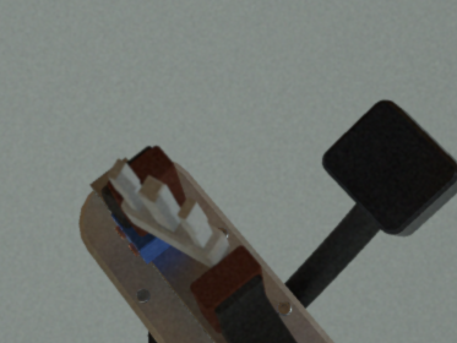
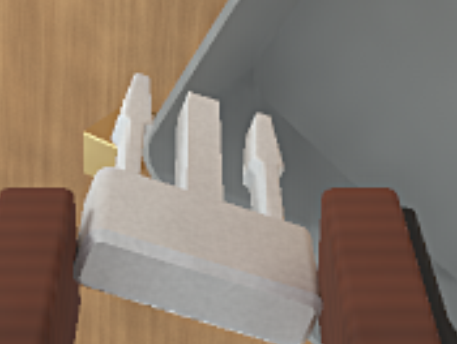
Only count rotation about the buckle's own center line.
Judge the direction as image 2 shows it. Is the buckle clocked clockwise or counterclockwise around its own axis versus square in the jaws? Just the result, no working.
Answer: clockwise
